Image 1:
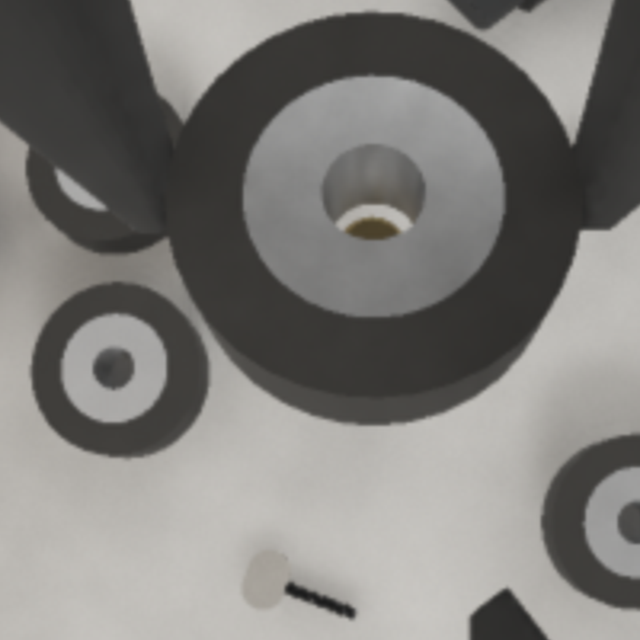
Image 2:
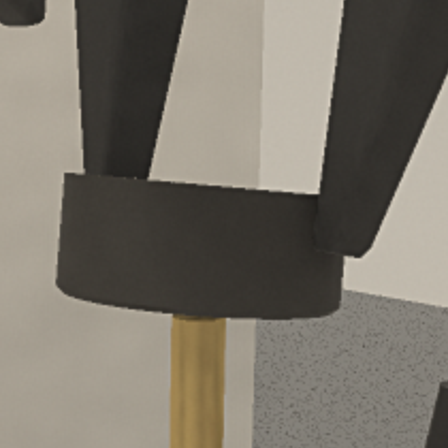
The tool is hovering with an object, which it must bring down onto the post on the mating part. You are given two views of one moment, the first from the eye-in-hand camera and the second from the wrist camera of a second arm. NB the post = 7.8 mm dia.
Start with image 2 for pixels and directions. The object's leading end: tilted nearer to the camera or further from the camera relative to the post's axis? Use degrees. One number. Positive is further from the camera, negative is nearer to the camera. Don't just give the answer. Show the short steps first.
If it were straight, the object would be seen about 80° from end-on
It's seen about 84° from end-on
Its tail end leans 84 - 80 = 4° further from the camera, so its leading end points nearer to the camera
Answer: -4
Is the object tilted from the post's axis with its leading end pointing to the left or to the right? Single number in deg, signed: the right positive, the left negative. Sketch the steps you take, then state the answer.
Leading end at [199, 299]
10 mm back along its center line: [205, 229]
If it were straight, that would be at [201, 229]
The difference has a component of 4.5 px to the right
At about 7.11 px/mm, that's 4.5 / 7.11 = 0.6 mm
Its tail end leans asin(0.6 / 10) = 3° that way, so its leading end points to the left
Answer: -3
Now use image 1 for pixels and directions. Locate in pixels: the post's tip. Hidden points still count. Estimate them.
[372, 249]
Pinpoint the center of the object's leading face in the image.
[373, 246]
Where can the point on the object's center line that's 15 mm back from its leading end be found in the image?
[373, 196]
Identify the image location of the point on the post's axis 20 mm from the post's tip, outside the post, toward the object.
[372, 199]
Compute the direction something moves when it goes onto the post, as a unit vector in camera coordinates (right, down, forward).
[0.02, 0.05, 1.00]
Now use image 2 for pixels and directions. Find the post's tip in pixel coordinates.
[199, 312]
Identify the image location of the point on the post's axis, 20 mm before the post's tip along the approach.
[201, 171]
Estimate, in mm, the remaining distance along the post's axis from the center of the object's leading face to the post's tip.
1.9 mm
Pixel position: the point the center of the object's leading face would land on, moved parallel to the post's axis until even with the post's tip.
[199, 312]
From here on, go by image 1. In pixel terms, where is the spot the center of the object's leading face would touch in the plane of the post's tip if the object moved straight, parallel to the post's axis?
[373, 250]
